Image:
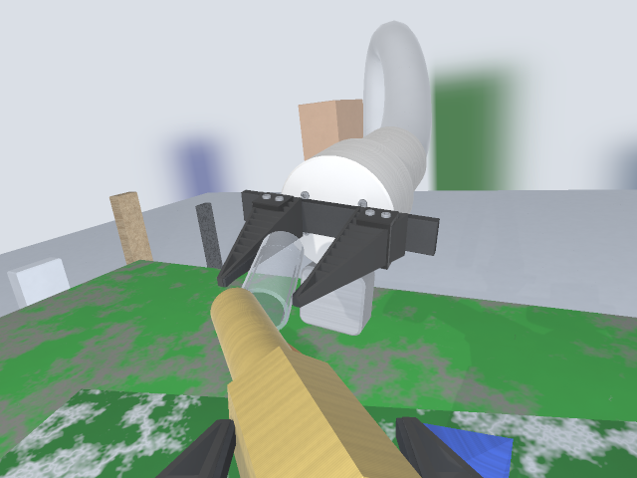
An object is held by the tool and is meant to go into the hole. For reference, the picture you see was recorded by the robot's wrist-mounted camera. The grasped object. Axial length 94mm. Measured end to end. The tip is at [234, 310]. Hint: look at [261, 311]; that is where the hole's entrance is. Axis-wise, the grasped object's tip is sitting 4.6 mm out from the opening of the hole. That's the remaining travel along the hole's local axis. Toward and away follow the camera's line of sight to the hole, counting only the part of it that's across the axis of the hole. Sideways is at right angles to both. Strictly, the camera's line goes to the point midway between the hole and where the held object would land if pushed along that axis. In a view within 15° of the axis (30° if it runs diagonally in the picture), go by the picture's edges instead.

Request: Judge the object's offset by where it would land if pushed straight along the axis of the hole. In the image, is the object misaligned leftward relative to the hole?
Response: Yes
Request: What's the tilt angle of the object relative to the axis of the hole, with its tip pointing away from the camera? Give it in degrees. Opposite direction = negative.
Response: 24
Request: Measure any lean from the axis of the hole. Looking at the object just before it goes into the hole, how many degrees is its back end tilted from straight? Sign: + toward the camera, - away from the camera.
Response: +24°
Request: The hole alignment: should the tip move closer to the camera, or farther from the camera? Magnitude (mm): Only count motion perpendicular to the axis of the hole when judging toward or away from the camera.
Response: farther, 0.1 mm
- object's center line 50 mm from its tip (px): [273, 387]
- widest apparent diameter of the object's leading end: 49 px
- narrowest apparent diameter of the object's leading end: 43 px
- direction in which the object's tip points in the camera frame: [-0.37, -0.20, 0.91]
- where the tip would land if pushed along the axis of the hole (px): [238, 302]
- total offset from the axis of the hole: 9.0 mm
